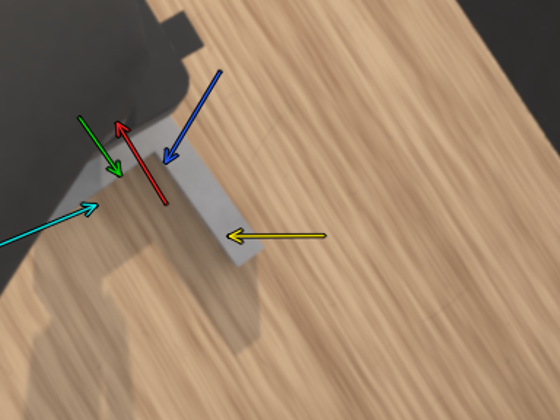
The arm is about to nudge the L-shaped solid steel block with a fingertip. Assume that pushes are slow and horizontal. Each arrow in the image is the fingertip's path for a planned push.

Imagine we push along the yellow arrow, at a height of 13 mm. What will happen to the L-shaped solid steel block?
It slides, and turns clockwise by about 15° (seen from above).
